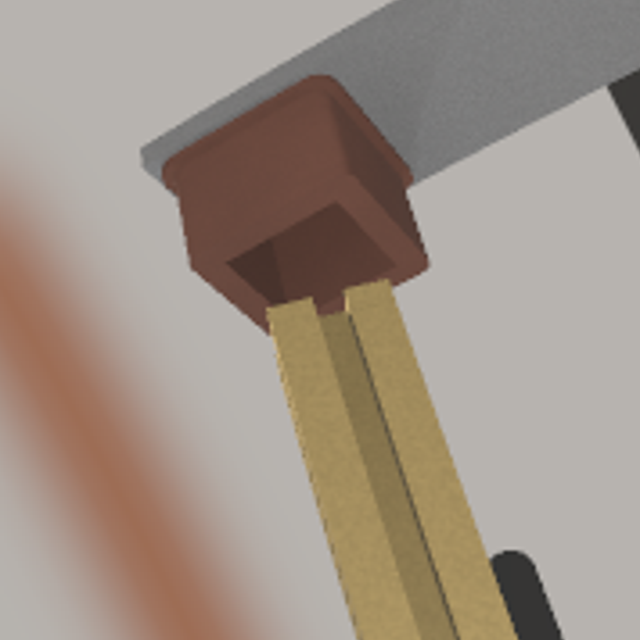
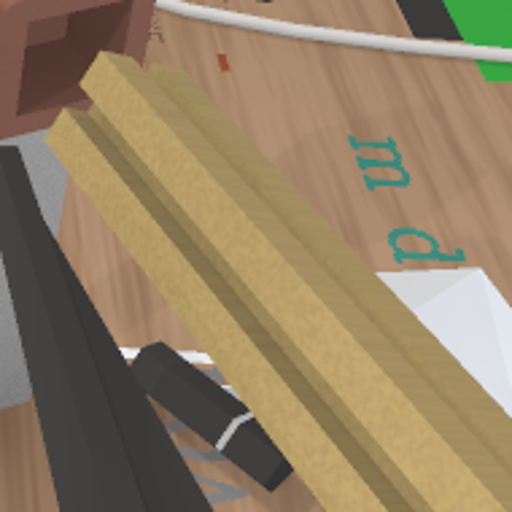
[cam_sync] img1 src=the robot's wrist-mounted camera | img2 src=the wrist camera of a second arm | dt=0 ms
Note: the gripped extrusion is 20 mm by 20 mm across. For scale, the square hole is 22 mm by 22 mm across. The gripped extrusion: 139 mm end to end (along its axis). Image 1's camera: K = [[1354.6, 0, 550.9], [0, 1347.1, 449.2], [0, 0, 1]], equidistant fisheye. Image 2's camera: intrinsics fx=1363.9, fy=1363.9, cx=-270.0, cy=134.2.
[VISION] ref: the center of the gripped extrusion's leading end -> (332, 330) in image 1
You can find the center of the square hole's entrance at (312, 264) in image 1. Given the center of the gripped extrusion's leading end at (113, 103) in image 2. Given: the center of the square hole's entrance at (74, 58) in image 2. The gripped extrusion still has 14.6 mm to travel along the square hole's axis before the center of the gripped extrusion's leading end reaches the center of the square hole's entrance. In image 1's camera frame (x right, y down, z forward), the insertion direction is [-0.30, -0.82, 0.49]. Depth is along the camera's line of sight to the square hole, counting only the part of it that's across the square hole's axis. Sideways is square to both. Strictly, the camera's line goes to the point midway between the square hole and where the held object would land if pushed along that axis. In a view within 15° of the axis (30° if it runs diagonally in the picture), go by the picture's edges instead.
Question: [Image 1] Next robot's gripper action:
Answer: Roll the gripped extrusion 25 deg counterclockwise, as seen from its back end. Then slide it straight in.

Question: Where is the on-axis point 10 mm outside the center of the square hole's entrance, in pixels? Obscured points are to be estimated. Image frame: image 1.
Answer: (324, 308)

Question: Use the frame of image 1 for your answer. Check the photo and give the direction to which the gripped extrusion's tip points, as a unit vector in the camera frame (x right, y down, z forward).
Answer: [-0.33, -0.82, 0.47]

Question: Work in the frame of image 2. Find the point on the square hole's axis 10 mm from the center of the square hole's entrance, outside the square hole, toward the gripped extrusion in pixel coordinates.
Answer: (101, 88)

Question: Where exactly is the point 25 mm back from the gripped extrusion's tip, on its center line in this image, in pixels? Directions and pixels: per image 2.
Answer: (188, 192)

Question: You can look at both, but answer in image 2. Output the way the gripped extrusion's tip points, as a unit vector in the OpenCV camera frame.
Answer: [-0.30, -0.61, 0.73]

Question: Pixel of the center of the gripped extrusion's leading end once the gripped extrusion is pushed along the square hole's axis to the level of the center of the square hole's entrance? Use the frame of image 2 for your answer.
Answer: (72, 59)

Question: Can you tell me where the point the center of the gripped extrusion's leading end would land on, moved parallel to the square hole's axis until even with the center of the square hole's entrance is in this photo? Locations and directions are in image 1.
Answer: (315, 264)
